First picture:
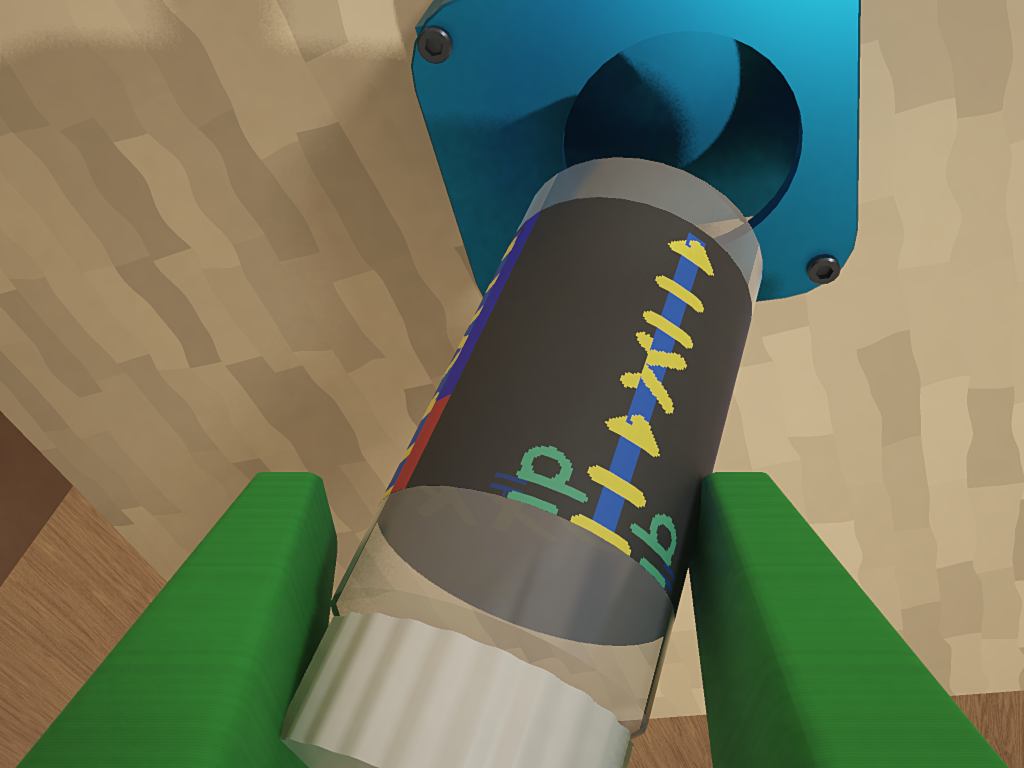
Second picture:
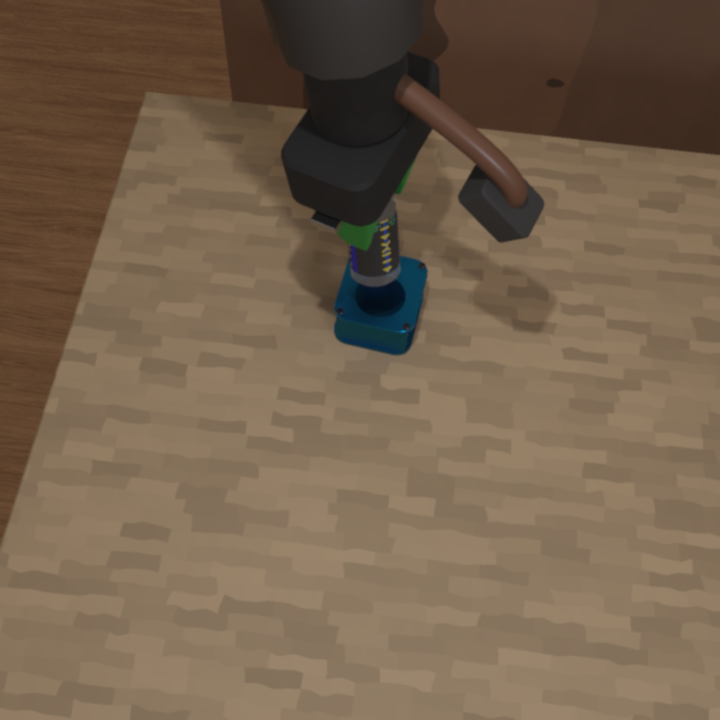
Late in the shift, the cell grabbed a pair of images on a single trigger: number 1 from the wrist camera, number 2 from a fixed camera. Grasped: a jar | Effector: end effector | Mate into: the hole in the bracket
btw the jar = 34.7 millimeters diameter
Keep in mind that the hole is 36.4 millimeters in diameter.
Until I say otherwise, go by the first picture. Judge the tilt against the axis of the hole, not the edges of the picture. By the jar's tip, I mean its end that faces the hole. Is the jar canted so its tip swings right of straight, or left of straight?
Right
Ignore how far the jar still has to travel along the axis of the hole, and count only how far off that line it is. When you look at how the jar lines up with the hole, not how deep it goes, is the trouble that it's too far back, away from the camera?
Yes
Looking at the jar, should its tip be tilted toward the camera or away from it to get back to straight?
away
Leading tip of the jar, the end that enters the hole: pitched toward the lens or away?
Toward the lens
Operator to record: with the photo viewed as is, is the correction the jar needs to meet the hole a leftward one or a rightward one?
Rightward
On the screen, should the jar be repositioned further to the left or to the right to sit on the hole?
It should be repositioned further to the right.
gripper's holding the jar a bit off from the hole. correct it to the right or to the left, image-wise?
to the right
